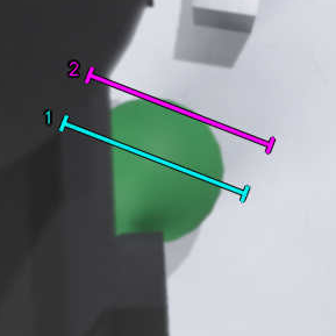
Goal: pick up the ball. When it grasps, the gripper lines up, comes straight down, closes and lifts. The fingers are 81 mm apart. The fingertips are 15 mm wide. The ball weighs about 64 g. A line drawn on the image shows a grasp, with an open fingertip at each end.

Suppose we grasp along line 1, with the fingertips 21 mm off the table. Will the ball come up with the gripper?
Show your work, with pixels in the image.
Open fingertips: [63, 123] and [244, 193]
Way in: clear.
The fingers overlap it by 38 mm from their tips.
Width at the pads: 58 mm
Once gripped, the pads press on it head-on.
Weight: about 64 g
Center of mass: [150, 171], 5 mm horizontally from the middle of where it's gripped
The pads can hold that.
Answer: Yes
